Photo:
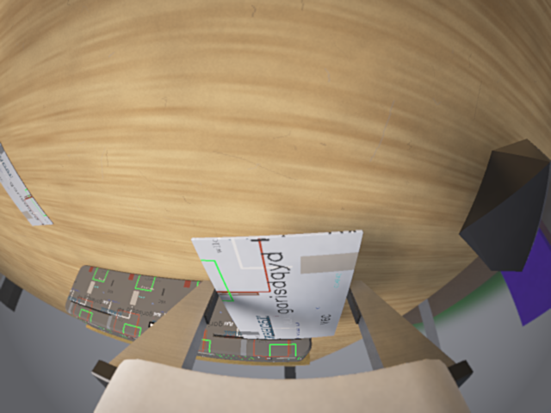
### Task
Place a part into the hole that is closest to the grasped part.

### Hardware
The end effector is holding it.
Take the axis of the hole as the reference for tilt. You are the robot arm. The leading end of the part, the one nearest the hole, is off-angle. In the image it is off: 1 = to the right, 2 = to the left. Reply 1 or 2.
1
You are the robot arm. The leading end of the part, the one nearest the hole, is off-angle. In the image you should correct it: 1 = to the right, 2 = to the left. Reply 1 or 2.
2
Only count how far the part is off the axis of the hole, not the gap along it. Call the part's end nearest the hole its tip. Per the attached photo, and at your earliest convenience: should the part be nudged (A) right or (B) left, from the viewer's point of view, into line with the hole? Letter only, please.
B
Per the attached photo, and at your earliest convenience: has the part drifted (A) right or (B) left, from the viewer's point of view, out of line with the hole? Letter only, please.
A
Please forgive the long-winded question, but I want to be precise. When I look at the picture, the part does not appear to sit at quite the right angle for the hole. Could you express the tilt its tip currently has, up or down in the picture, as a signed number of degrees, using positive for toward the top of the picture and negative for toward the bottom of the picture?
-8.3°
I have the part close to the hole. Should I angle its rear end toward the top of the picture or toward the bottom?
Bottom
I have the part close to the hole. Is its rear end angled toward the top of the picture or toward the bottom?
Top
